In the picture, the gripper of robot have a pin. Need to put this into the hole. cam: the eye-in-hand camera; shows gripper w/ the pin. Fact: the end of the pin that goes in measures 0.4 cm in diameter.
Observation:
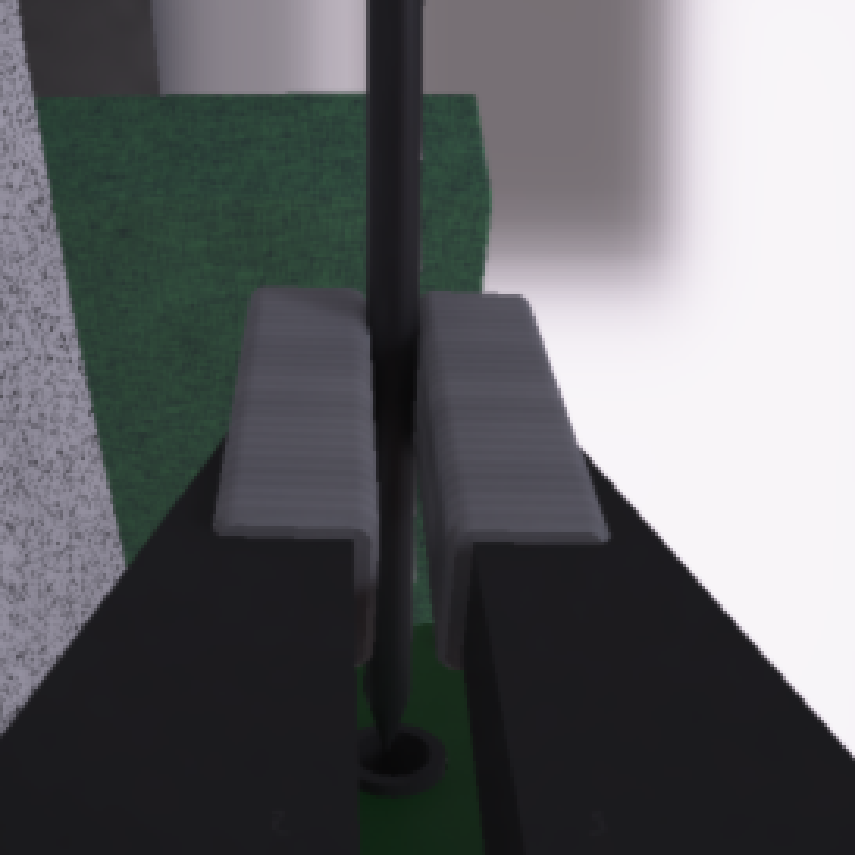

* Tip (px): (386, 748)
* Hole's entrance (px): (392, 752)
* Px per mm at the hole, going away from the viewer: 6.6
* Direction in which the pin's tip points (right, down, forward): [0.00, 0.95, 0.31]
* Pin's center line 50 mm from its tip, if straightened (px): (394, 170)
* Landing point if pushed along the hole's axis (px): (386, 759)
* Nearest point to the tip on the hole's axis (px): (392, 741)
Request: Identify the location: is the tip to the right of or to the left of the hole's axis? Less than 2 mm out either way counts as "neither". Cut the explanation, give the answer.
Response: neither
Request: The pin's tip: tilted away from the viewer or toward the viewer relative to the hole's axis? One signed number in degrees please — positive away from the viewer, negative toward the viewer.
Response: 0
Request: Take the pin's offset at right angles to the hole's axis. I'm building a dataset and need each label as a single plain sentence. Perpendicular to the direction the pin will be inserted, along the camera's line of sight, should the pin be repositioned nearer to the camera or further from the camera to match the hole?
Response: It should be repositioned further from the camera.
